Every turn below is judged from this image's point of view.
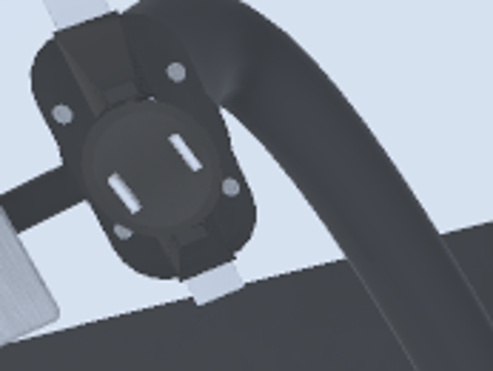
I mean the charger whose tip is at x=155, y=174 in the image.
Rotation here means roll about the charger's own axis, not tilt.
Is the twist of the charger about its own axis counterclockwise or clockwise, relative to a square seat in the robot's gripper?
counterclockwise
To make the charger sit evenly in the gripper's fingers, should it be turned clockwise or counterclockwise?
clockwise
